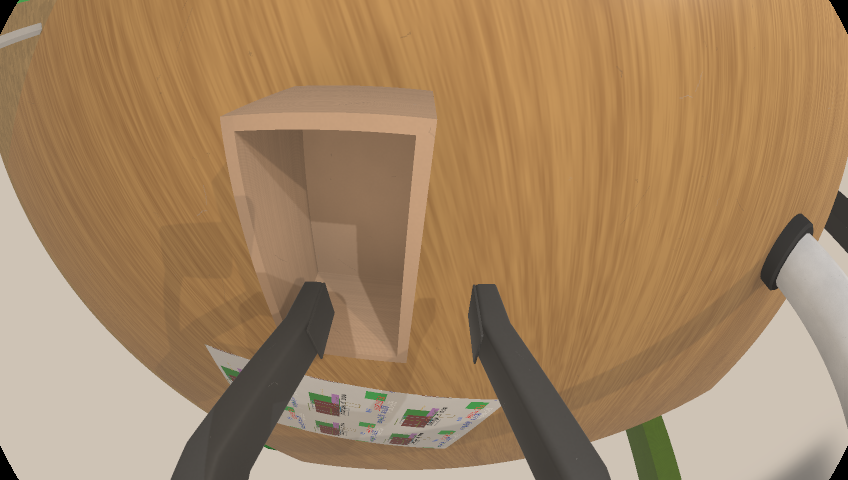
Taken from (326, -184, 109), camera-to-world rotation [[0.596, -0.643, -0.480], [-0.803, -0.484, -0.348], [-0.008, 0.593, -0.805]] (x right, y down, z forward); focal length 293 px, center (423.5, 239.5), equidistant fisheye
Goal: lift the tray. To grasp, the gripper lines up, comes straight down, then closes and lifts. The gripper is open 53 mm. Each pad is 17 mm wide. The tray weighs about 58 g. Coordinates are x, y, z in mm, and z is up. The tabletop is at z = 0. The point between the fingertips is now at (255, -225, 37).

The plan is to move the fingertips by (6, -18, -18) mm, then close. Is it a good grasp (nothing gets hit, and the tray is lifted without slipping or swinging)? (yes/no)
yes
